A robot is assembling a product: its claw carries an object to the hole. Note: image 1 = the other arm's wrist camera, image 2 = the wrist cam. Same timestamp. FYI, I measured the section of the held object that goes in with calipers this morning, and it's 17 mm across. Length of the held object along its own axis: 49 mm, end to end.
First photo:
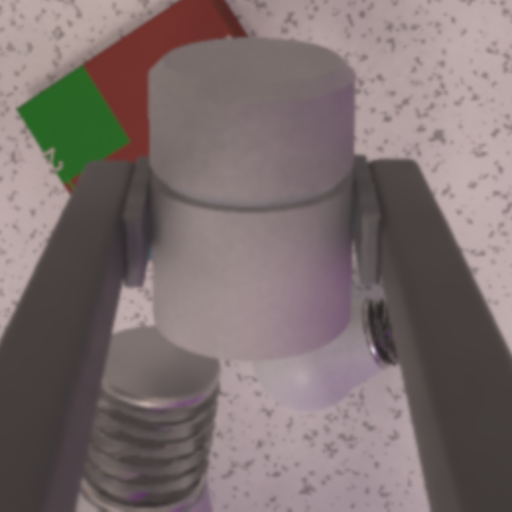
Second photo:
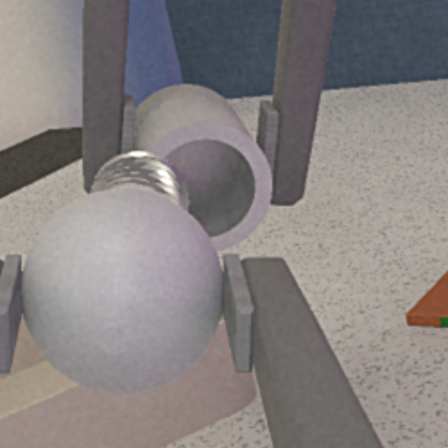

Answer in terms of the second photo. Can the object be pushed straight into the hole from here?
Not yet. Tilt the object's back end 9° to the right, pivoting on its leading end. Move the object 10.9 mm to the right and 4.8 mm away from the viewer. Then push it straight in.

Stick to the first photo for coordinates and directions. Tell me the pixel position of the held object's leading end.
[156, 360]

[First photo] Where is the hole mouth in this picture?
[252, 310]

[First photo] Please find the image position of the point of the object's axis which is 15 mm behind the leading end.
[143, 462]

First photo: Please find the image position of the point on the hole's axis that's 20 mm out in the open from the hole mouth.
[252, 455]

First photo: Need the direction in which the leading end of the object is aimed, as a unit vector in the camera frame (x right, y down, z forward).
[0.15, -0.95, -0.28]

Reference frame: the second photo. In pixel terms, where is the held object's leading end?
[139, 195]

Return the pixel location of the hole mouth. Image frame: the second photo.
[203, 189]

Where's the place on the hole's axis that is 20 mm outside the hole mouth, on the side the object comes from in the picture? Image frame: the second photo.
[220, 228]

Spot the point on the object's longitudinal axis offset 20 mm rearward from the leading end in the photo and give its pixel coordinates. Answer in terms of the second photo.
[130, 244]

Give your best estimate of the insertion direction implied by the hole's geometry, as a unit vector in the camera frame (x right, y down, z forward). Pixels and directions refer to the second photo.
[-0.07, -0.25, 0.96]

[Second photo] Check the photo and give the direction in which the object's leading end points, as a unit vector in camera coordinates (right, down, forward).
[0.07, -0.31, 0.95]

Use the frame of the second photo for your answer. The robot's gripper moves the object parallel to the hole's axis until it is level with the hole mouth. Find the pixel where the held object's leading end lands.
[137, 184]

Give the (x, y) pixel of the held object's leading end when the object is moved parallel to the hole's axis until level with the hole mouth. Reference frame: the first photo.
[156, 313]
